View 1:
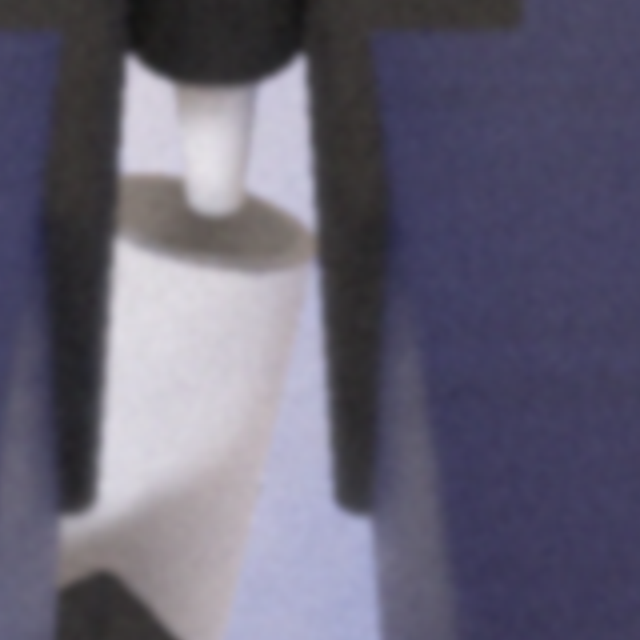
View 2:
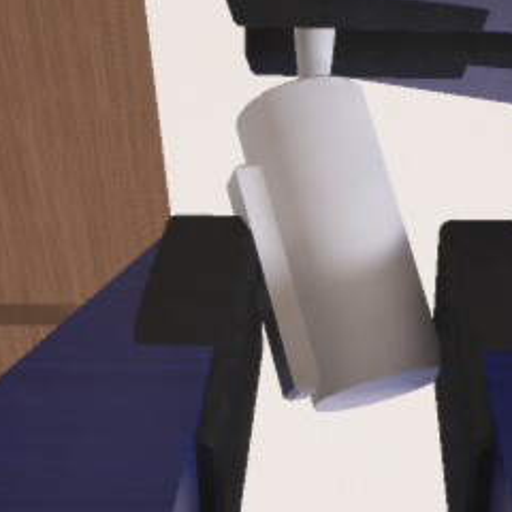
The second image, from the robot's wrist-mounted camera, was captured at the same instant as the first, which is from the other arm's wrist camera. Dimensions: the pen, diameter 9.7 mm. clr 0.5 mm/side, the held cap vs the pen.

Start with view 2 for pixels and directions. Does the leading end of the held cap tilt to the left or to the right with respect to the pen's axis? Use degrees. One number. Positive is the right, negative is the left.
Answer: -16.1
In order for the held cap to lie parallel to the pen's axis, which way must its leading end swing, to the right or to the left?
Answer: Right
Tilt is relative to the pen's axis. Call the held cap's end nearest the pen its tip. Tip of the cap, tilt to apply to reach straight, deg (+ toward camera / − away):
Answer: 13.2°
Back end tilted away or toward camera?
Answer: toward
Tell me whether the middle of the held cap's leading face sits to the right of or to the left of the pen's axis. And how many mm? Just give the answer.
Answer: Left, 1.4 mm
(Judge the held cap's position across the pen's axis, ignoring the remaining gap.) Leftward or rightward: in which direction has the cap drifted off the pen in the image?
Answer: Leftward
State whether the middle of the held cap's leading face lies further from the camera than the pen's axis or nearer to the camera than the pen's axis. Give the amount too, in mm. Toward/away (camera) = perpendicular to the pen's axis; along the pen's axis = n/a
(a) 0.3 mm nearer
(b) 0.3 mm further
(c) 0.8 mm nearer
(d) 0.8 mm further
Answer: c
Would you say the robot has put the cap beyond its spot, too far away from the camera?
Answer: No
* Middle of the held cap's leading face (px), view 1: (200, 216)
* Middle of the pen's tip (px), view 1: (216, 197)
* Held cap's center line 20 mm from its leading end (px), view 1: (126, 547)
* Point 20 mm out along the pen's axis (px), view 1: (216, 477)
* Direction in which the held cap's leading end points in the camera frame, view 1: [0.21, -0.94, -0.26]
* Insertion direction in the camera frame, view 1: [0.00, -0.85, -0.53]
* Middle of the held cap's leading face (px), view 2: (299, 108)
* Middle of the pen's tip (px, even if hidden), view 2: (313, 87)
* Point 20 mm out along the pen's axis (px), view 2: (310, 290)
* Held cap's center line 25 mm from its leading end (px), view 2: (369, 349)
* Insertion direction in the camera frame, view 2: [0.02, -1.00, 0.01]
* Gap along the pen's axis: 2.3 mm
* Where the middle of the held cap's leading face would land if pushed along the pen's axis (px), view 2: (299, 84)
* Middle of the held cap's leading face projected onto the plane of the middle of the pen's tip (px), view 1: (200, 181)
